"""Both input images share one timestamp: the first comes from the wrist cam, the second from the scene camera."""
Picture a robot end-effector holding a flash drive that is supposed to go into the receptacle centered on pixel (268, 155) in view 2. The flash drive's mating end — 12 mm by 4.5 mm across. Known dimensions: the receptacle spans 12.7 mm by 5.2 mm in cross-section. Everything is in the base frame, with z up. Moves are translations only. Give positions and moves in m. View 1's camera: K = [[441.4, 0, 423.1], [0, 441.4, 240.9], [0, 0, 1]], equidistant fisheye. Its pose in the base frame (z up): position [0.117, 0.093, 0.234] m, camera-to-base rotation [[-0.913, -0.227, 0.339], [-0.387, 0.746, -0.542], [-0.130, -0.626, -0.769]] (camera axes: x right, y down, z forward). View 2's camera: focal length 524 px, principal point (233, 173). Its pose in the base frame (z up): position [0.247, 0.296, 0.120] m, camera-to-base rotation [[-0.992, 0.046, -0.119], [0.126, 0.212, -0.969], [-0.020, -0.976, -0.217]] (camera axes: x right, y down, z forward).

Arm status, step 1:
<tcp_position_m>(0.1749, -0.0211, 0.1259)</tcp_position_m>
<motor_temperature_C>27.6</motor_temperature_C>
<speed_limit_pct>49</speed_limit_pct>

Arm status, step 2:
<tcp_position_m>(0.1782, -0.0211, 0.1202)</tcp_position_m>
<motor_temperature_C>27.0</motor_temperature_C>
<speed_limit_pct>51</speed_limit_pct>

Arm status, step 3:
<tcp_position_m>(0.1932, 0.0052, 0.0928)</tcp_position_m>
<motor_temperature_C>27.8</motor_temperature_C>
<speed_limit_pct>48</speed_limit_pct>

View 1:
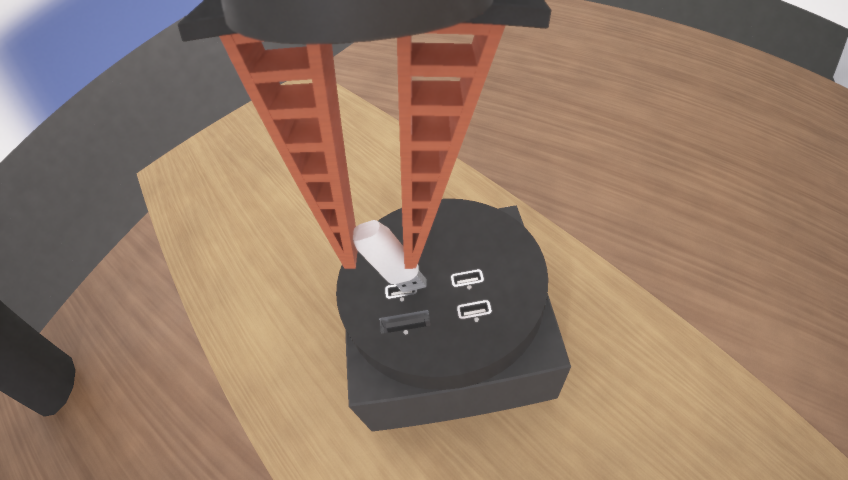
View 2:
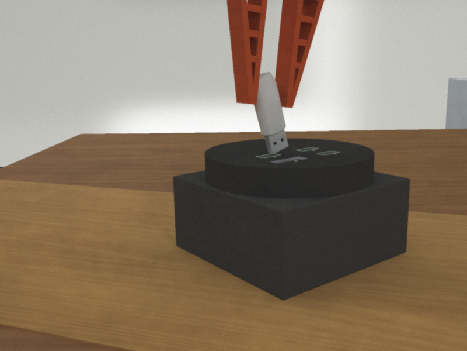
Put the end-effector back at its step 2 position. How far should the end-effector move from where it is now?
(-0.0150, -0.0263, 0.0274)
